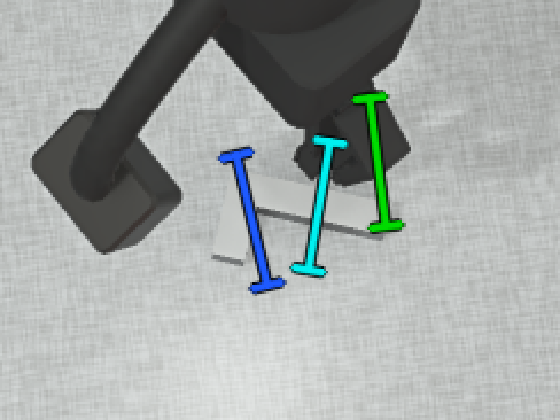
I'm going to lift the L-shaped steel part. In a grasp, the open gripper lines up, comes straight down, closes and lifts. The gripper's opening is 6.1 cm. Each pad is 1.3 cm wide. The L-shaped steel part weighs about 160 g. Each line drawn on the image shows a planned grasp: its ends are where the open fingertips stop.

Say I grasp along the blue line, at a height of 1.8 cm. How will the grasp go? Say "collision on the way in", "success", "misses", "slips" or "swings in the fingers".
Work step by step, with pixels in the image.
Open fingertips: [236, 155] and [267, 285]
Way in: clear.
Between the pads: nothing. They close 0.4 cm short of it.
Answer: misses
